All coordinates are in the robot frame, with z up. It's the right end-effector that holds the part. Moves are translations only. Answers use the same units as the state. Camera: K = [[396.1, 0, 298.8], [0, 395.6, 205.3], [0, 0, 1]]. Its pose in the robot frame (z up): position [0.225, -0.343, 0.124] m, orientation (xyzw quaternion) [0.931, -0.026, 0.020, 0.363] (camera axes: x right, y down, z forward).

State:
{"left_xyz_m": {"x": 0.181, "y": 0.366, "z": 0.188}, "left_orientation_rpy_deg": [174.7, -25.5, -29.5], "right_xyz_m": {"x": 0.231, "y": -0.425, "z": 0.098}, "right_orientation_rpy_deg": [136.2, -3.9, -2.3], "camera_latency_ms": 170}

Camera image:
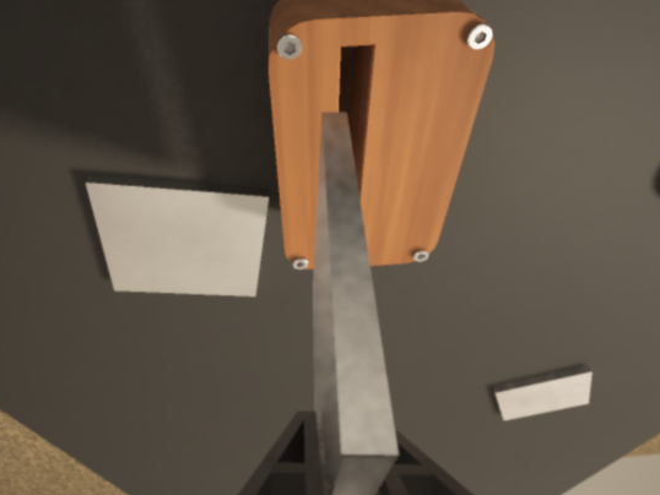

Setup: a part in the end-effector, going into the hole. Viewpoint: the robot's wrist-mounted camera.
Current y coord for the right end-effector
-0.425 m

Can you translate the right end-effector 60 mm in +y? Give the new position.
{"x": 0.231, "y": -0.365, "z": 0.098}
